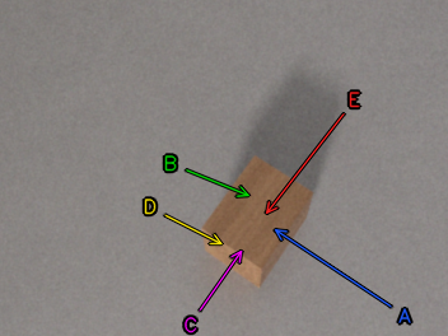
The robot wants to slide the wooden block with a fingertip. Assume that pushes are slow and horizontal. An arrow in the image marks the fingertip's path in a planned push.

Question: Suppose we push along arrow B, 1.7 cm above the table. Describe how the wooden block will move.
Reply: It slides, and turns clockwise by about 35° (seen from above).
